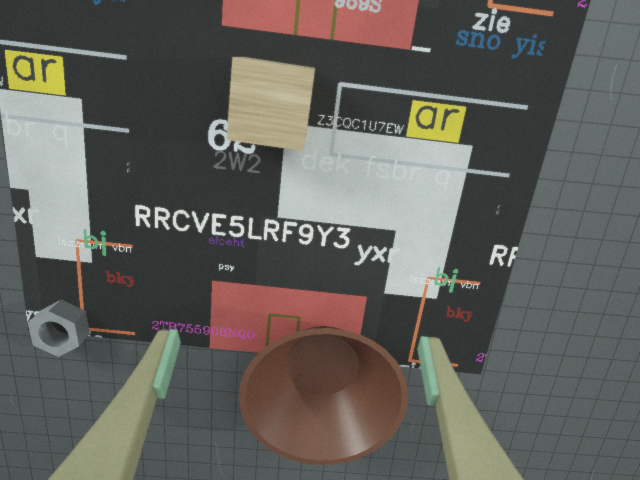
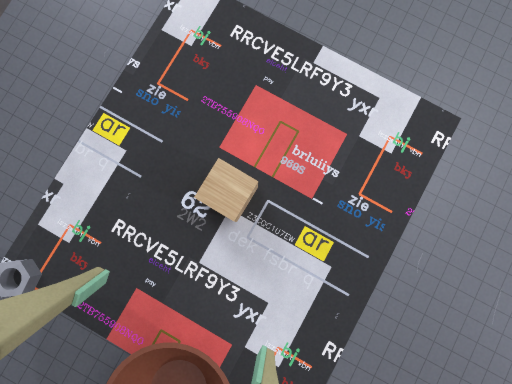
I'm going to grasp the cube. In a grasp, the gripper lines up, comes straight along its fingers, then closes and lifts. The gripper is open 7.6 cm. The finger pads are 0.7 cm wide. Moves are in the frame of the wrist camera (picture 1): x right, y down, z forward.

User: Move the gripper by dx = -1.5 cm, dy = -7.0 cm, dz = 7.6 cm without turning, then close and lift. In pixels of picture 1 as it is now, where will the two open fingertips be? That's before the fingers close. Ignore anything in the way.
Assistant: (195, 155) and (354, 161)

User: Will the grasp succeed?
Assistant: No

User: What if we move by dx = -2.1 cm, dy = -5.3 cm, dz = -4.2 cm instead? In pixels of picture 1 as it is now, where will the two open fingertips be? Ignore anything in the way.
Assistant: (32, 138) and (367, 149)

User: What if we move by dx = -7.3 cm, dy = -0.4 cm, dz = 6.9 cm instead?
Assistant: (65, 295) and (229, 300)
